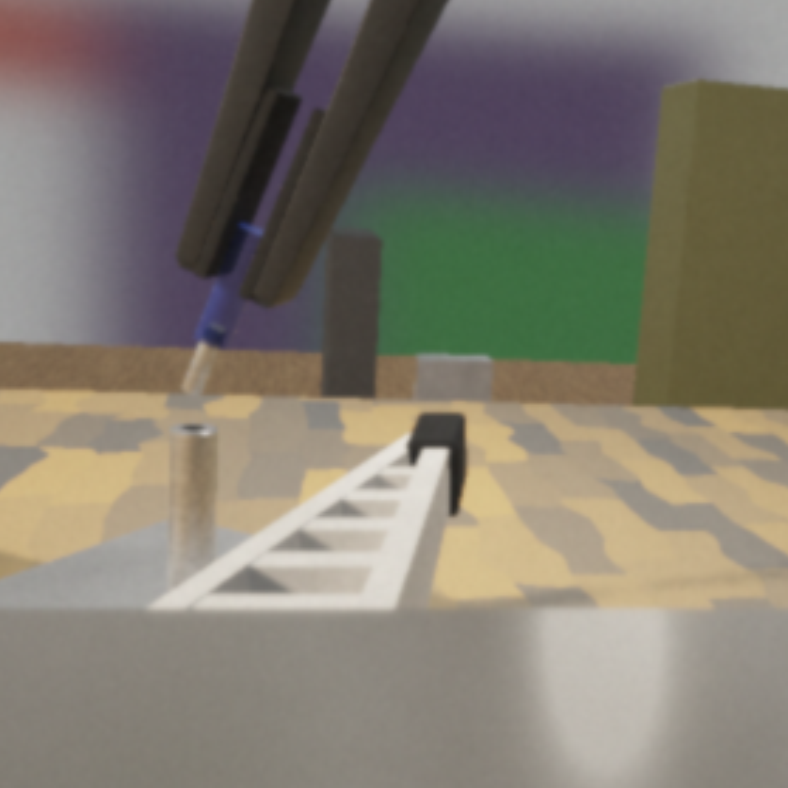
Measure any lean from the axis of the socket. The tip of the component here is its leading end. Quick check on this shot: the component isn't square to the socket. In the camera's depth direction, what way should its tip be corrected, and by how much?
Toward the camera, 8°

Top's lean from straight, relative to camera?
8° toward the camera.

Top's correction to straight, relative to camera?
8° away from the camera.

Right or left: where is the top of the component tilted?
right
